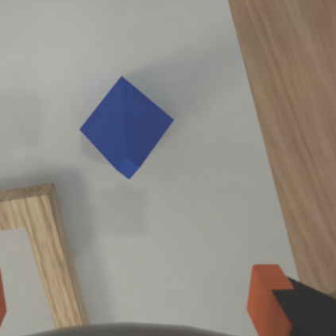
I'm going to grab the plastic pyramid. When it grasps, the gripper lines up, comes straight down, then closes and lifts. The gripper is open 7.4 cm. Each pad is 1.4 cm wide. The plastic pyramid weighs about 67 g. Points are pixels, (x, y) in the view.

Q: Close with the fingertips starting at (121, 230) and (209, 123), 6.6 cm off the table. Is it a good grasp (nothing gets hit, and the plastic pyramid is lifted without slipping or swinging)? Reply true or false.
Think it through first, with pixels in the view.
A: Way in: clear.
Between the pads: nothing. They close 0.7 cm to the side of it.
Answer: false
